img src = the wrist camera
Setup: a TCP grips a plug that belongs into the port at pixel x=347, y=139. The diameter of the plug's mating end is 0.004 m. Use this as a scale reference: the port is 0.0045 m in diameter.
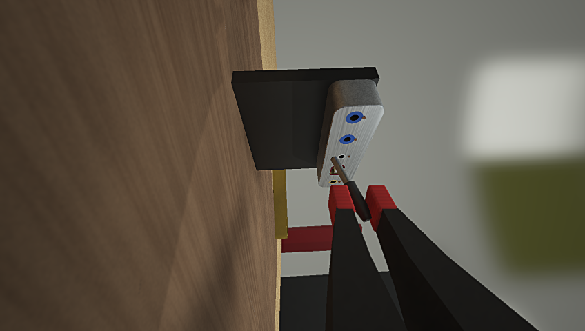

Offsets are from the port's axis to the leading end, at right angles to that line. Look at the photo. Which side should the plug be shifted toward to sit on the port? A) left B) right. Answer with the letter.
B

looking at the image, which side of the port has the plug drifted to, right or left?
left

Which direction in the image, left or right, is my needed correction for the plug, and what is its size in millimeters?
Right, 9.6 mm

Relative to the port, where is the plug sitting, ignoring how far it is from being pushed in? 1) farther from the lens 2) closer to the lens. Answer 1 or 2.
2

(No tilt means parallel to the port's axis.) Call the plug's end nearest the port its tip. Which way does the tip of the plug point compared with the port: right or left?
Left

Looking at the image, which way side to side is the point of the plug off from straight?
Left

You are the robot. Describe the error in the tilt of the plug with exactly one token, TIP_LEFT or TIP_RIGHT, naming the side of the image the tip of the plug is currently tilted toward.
TIP_LEFT
